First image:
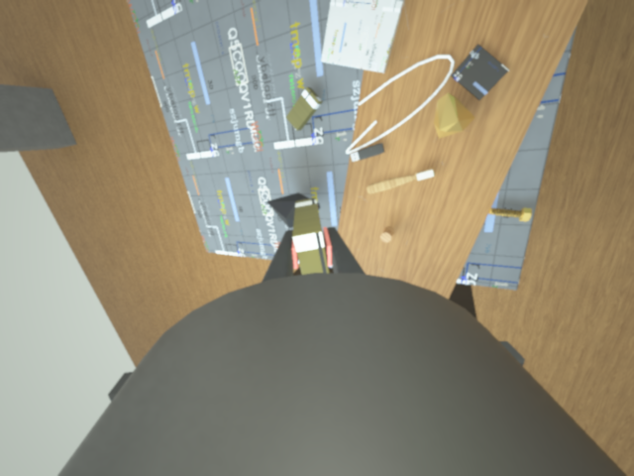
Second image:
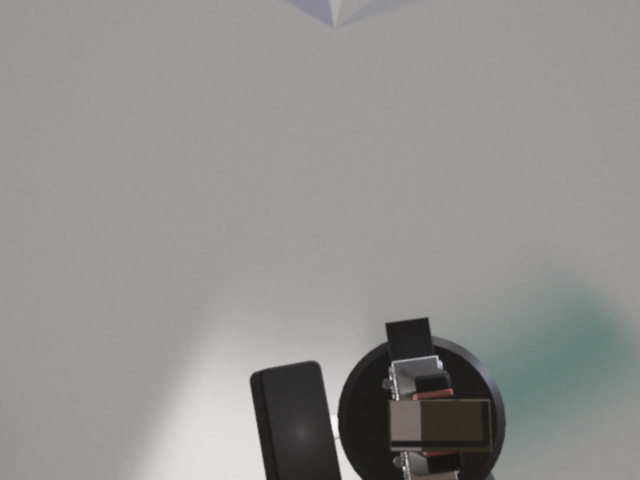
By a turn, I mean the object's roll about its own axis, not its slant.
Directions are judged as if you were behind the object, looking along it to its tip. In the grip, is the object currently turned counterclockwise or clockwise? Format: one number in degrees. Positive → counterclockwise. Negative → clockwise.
7
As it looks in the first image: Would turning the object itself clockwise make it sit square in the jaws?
Yes
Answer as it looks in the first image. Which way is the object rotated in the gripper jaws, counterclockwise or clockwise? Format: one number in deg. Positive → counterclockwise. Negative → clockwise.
7
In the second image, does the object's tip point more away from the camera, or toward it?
Toward
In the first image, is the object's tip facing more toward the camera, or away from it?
Away
